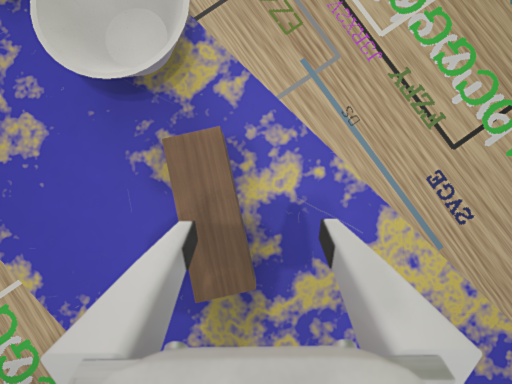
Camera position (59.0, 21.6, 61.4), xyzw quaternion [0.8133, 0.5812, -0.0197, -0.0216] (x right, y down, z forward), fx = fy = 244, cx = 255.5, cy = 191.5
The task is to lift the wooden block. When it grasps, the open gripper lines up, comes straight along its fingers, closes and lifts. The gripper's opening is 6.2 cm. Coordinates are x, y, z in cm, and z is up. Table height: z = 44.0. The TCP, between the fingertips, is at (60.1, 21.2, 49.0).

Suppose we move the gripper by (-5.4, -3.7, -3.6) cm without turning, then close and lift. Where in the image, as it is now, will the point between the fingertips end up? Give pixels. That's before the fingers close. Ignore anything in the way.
(179, 164)

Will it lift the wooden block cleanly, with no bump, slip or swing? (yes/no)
no
